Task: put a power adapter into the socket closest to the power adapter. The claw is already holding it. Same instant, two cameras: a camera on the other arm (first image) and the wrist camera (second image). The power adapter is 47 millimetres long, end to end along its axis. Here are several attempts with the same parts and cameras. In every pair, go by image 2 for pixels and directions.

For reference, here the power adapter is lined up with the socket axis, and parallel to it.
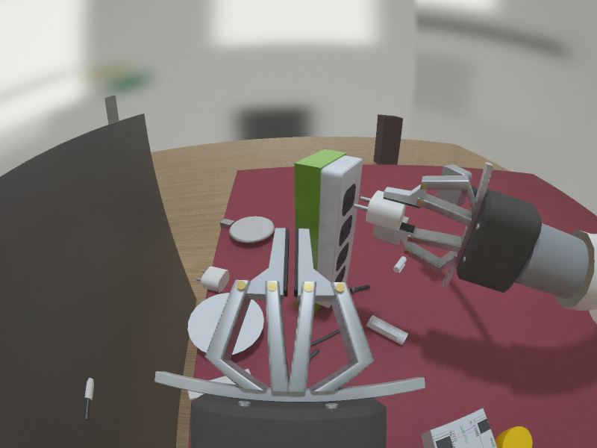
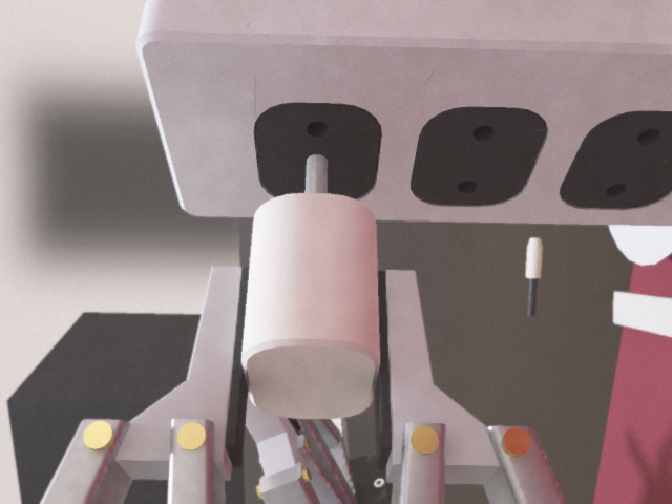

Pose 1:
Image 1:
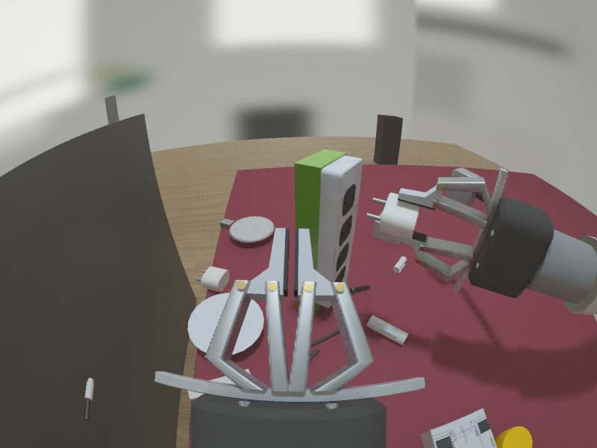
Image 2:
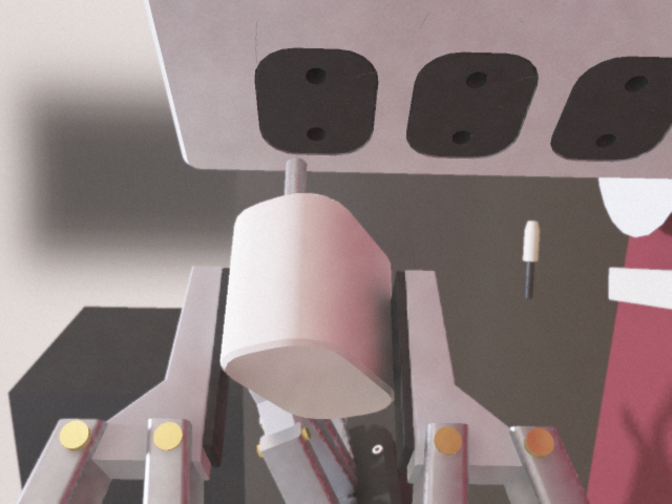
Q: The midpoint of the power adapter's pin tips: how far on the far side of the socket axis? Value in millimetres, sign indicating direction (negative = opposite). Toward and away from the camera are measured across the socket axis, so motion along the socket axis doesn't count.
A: 2.4
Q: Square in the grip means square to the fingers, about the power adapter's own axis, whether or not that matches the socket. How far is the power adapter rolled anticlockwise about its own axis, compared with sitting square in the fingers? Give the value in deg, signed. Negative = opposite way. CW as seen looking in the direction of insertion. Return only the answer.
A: 28
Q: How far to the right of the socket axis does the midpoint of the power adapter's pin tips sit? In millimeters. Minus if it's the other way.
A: 0.9
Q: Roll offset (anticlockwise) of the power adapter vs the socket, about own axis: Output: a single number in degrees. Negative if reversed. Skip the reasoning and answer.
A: 28
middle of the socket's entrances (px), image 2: (316, 106)
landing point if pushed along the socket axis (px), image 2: (320, 114)

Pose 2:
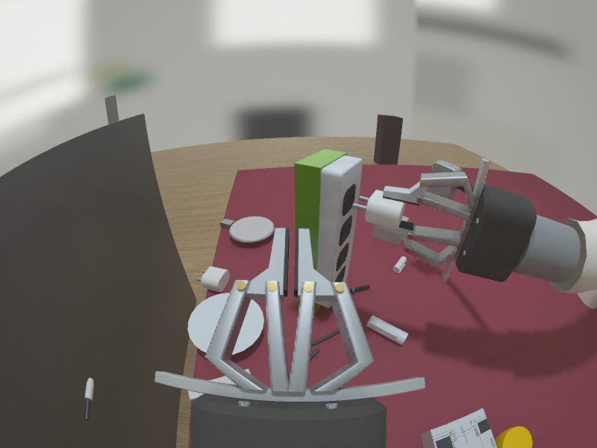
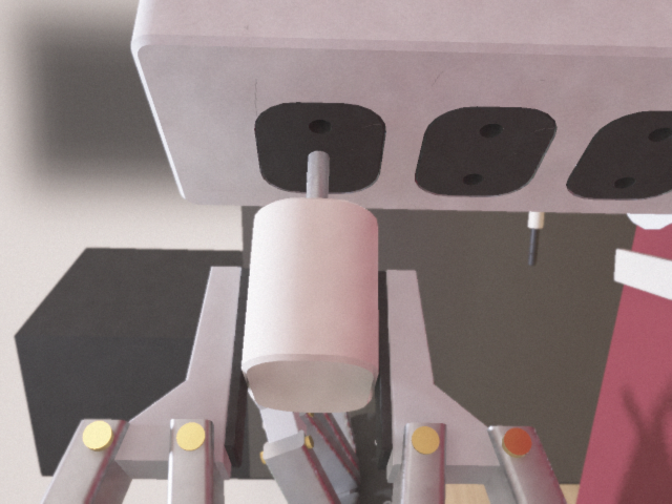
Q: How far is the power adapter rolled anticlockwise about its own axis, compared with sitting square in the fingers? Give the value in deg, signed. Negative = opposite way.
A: 0
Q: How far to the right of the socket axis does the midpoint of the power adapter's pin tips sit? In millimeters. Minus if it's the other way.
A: -0.2
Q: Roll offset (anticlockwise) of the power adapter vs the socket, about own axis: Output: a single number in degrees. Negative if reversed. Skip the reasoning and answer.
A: 0
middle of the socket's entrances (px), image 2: (320, 152)
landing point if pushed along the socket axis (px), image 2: (319, 152)

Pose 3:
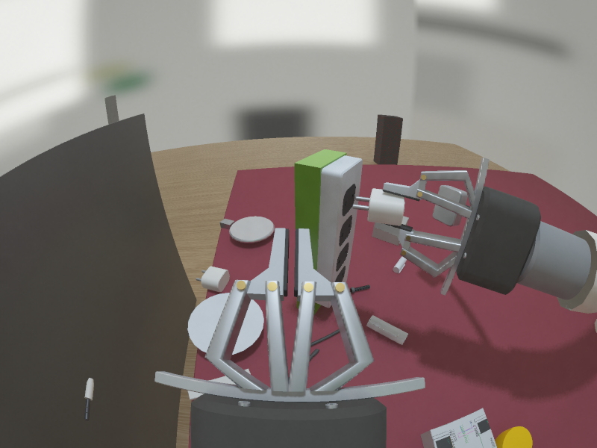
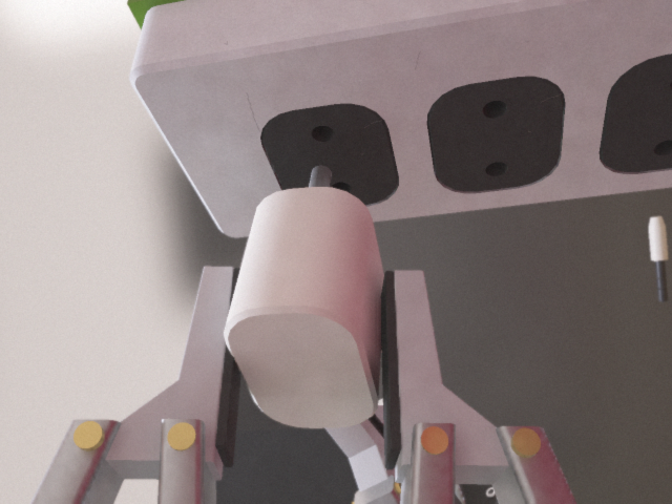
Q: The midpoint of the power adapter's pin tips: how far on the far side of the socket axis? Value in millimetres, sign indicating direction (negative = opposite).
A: 6.0
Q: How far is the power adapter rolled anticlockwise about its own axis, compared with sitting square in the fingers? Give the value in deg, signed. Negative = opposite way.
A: 12
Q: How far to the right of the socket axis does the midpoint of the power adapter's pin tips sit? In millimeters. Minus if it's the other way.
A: -0.2
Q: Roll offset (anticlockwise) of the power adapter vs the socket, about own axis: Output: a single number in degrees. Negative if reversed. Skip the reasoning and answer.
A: -1
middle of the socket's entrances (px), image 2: (332, 162)
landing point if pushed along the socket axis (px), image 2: (331, 179)

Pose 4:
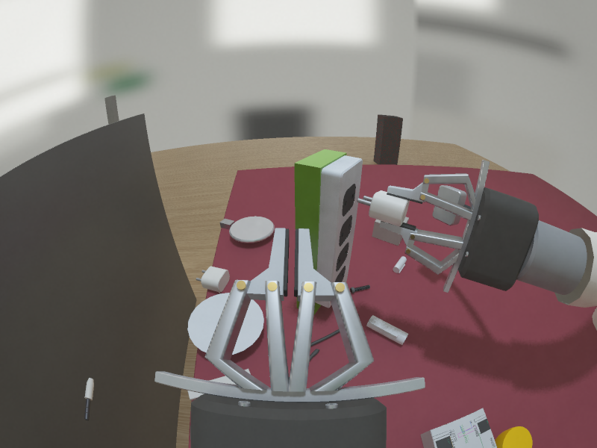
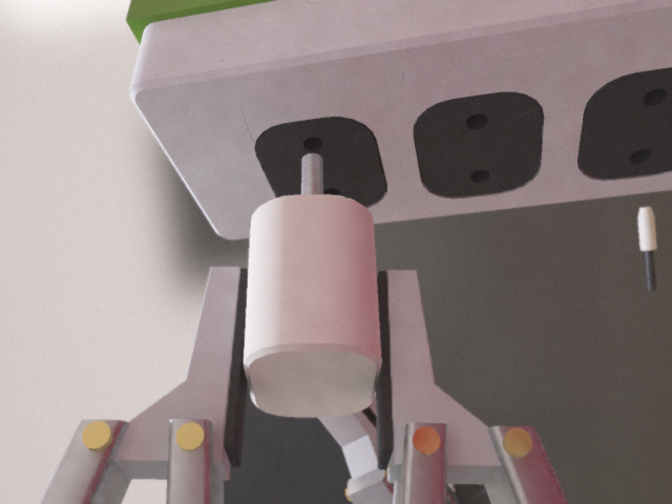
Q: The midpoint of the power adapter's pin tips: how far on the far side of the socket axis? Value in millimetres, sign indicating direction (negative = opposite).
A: -6.6
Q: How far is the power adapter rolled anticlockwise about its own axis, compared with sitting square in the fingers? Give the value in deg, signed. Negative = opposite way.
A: 0
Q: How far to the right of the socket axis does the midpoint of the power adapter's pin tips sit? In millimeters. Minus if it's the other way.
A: -2.4
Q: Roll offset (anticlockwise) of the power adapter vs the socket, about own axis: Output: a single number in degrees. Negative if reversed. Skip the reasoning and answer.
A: -13
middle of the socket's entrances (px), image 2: (323, 170)
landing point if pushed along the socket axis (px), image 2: (313, 152)
